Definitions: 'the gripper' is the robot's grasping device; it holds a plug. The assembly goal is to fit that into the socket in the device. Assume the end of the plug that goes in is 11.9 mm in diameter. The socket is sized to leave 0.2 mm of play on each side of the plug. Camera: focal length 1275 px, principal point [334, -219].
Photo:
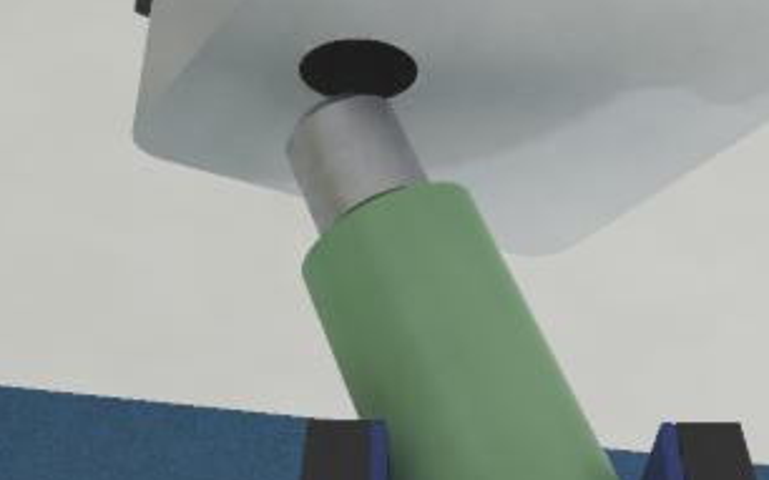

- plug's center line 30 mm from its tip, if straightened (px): [323, 429]
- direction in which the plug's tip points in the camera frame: [-0.38, -0.65, 0.66]
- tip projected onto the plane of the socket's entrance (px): [334, 86]
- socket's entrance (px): [358, 71]
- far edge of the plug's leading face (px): [333, 138]
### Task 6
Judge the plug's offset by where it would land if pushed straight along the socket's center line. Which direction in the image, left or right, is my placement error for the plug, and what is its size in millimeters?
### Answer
Left, 2.5 mm
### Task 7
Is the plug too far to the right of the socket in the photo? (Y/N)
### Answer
N
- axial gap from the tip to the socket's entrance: 3.6 mm
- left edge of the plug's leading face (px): [295, 131]
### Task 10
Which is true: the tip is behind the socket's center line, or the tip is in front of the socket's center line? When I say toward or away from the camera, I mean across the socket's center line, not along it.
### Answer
behind
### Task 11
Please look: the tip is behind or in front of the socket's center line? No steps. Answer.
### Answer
behind
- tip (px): [333, 117]
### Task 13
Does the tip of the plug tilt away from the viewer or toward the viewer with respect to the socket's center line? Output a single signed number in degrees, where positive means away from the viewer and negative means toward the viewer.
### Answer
1.4
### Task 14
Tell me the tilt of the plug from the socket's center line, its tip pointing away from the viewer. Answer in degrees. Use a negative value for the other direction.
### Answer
1.4
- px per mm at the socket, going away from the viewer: 5.2
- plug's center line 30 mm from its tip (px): [462, 399]
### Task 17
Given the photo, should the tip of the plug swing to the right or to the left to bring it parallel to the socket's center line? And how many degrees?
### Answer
right, 23.7°
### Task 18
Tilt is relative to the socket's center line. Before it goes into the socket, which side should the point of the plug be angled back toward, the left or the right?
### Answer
It should be angled back toward the right.
